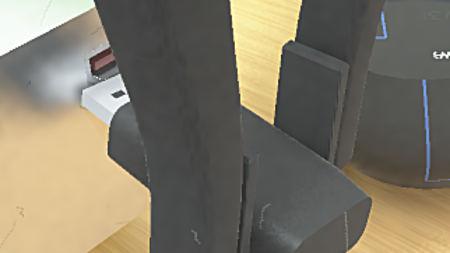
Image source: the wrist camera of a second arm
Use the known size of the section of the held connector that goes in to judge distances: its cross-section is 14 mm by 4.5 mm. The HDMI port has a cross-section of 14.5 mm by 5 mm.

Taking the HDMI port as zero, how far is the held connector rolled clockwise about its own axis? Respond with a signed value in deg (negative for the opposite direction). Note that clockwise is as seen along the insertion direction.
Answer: 6

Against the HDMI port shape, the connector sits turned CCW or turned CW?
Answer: CW

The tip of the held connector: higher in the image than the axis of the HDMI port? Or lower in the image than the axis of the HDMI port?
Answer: lower

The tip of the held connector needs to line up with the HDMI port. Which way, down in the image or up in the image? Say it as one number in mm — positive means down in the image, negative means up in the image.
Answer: -5.5

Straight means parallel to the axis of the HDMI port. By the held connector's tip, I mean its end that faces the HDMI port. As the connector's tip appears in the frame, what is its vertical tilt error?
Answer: Tip tilted up

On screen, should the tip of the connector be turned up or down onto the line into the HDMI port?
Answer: down

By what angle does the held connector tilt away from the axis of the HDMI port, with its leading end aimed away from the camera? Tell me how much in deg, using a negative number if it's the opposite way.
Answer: -5

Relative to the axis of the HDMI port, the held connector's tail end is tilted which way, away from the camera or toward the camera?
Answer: away

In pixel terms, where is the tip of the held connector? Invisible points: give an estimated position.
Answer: (114, 86)

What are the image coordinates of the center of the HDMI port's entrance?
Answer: (124, 53)

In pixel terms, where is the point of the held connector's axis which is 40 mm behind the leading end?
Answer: (312, 230)

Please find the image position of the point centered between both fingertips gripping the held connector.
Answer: (257, 225)

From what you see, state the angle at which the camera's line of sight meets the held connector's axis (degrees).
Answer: 54°

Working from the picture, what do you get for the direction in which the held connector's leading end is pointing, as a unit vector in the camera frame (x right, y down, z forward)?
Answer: [-0.64, -0.41, 0.64]

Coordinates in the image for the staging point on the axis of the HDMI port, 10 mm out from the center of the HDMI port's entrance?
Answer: (168, 71)

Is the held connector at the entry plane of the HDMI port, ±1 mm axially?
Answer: yes

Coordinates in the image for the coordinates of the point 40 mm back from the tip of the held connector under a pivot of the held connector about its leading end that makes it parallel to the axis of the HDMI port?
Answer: (323, 179)

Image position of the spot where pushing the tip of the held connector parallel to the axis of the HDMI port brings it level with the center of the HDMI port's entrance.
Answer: (111, 85)

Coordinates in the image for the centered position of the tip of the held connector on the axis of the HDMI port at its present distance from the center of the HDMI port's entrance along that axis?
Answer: (126, 54)
